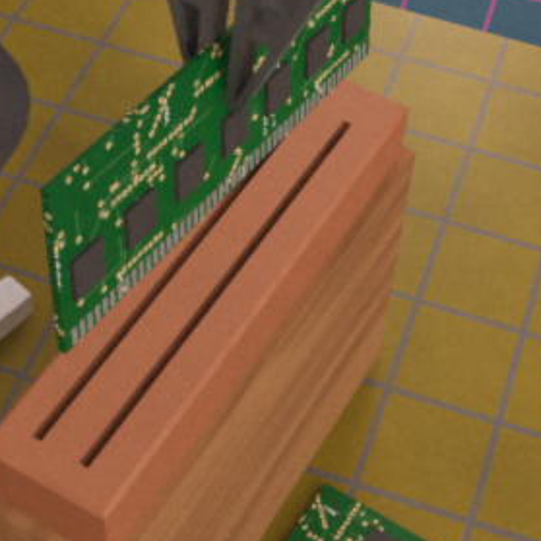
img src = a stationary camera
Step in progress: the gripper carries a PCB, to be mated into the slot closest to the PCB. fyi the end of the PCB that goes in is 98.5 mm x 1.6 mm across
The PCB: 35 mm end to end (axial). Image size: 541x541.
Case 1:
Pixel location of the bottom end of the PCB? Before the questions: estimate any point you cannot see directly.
(232, 185)
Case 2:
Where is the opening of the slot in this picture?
(229, 276)
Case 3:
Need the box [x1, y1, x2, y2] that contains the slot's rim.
[85, 126, 347, 459]
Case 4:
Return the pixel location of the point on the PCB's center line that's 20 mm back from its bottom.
(230, 98)
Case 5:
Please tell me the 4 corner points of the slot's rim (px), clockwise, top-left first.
(339, 126), (347, 130), (95, 459), (85, 453)
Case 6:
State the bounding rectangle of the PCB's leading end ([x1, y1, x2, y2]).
[68, 58, 362, 345]
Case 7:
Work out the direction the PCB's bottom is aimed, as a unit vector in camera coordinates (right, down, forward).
[-0.02, 0.80, 0.60]
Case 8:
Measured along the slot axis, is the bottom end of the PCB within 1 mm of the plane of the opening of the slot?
no
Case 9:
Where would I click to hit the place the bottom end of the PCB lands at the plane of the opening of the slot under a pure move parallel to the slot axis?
(226, 285)
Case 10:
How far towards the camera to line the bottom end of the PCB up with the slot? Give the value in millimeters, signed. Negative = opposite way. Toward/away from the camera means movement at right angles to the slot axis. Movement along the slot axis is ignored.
-2
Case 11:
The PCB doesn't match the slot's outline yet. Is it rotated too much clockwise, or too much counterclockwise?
It's rotated too much clockwise.
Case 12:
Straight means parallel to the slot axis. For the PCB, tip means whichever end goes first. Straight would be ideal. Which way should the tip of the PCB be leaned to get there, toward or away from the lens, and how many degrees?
Away from the lens, 9°
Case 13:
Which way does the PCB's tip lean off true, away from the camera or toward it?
Toward
